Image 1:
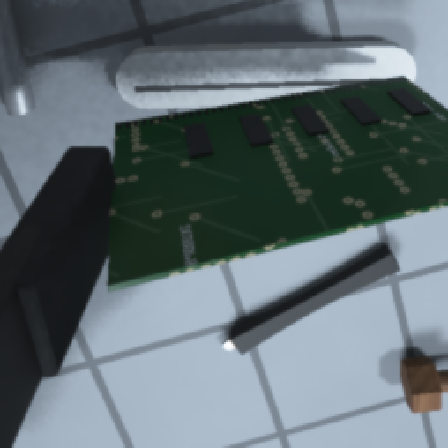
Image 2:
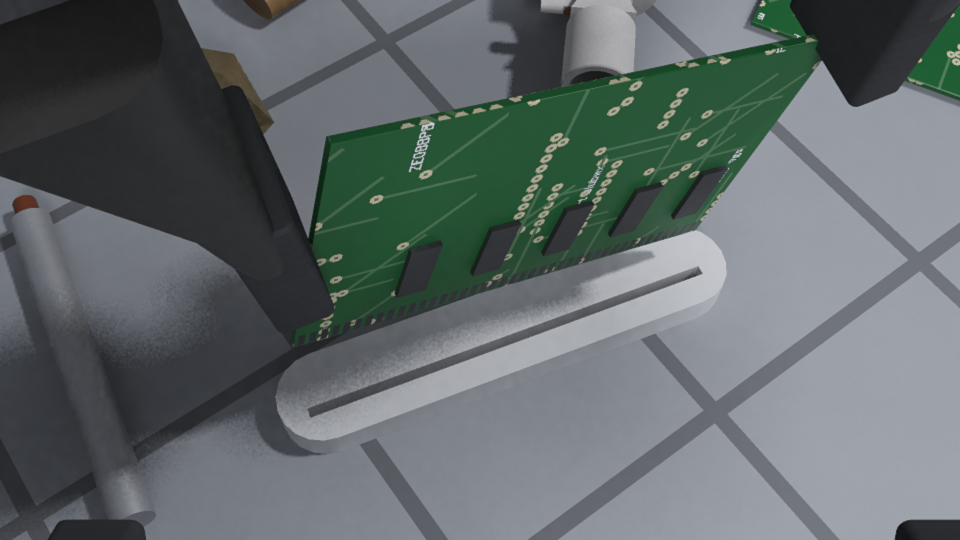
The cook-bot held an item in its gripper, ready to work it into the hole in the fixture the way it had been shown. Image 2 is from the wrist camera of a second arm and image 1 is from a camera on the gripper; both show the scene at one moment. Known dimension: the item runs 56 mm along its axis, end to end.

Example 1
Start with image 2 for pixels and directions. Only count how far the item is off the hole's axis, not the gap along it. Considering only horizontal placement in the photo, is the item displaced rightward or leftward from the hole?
It's displaced leftward.
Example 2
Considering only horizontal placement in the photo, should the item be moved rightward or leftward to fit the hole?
It should be moved rightward.
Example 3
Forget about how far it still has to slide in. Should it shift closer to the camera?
Yes
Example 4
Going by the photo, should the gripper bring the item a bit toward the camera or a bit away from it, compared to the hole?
A bit toward the camera, 2.5 mm.
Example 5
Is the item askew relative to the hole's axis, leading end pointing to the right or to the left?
left
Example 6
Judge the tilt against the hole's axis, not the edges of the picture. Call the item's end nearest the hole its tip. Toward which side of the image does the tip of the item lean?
Left
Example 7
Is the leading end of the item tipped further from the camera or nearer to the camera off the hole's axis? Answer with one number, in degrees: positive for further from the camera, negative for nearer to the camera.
-3.0
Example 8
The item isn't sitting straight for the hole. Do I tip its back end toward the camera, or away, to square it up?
Toward
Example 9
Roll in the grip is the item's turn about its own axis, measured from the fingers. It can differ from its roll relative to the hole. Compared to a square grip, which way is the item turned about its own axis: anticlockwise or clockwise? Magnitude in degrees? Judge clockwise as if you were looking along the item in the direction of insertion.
anticlockwise, 1.7°
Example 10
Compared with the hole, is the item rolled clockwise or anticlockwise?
anticlockwise
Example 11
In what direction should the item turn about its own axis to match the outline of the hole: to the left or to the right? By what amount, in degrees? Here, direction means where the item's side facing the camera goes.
left, 2.4°
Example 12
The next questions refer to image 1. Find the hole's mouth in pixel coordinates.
(269, 85)
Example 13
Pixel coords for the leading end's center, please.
(271, 99)
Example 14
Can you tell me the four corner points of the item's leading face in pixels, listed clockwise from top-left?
(122, 121), (397, 76), (397, 80), (123, 126)
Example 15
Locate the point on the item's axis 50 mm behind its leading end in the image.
(338, 209)
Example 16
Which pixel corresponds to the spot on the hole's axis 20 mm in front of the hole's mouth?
(271, 111)
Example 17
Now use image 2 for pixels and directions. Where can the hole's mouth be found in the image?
(512, 338)
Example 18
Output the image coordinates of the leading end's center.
(509, 280)
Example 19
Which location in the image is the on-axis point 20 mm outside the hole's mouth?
(516, 290)
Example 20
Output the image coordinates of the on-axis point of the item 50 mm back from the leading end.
(598, 105)
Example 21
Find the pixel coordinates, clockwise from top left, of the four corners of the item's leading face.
(301, 336), (683, 226), (687, 233), (304, 344)
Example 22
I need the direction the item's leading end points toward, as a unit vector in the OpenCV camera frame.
[-0.23, 0.51, 0.83]
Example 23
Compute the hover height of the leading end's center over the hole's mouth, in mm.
18.6 mm
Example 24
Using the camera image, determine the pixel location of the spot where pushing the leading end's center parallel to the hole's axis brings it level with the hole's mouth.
(506, 326)
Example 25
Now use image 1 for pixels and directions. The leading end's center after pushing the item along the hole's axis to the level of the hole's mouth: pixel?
(268, 76)
